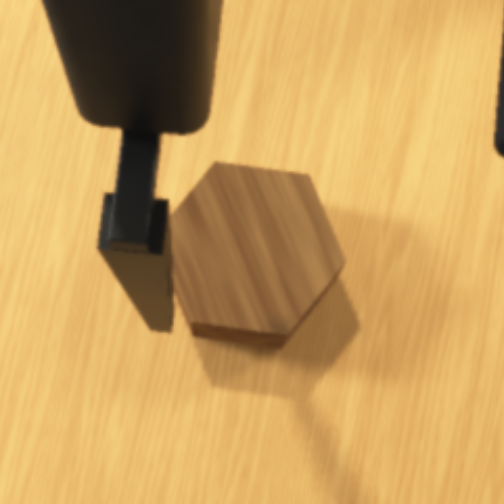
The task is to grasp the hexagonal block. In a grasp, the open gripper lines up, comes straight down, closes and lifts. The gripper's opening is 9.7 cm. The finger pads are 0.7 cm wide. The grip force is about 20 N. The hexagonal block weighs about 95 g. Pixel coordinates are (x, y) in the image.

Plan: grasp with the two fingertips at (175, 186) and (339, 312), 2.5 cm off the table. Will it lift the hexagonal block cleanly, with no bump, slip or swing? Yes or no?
Yes
